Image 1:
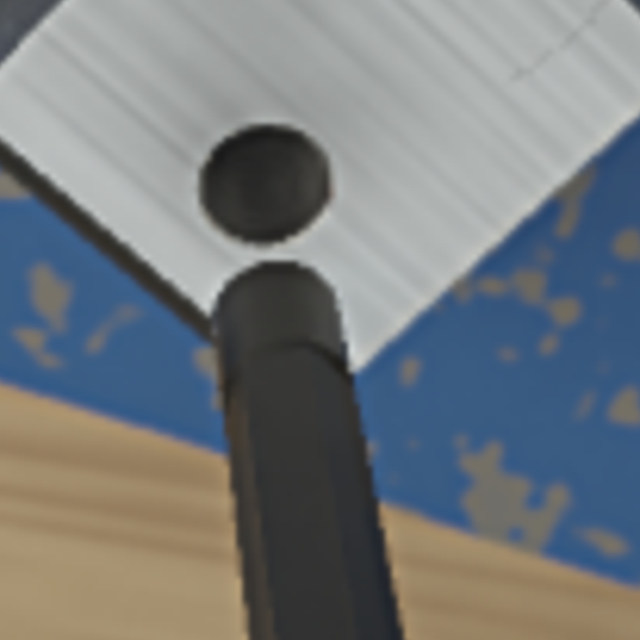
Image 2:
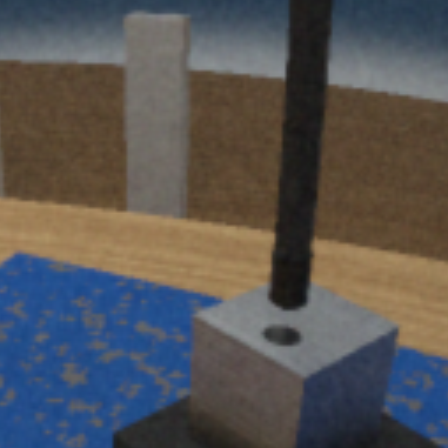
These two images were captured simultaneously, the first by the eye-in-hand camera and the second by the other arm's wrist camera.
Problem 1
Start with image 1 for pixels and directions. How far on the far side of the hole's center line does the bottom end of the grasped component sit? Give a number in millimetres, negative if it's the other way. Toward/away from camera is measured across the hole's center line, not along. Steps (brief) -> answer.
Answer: Image 1: leading end at (274, 311), hole at (266, 187)
Image 2: leading end at (287, 303), hole at (282, 334)
Let g be the gap along the axis, d the offset away from image 1's camera, and s the offset to the right in image 1
s ≈ -0.8 mm
In image 1 it looks 8.7 mm out along the axis: 0.41 g + 0.91 d = 8.7
In image 2 it looks 7.3 mm out along the axis: 0.87 g - 0.49 d + 0.13 s = 7.3
Solving: g = 11.1 mm, d = 4.6 mm
So: 4.6
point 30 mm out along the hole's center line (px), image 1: (297, 380)
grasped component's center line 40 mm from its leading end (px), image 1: (322, 619)
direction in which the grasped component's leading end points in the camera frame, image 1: [-0.01, -0.51, 0.86]
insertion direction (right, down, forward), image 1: [-0.01, -0.51, 0.86]
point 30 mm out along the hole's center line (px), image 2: (294, 218)
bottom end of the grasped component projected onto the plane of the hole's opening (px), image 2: (283, 344)
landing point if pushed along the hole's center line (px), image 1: (264, 244)
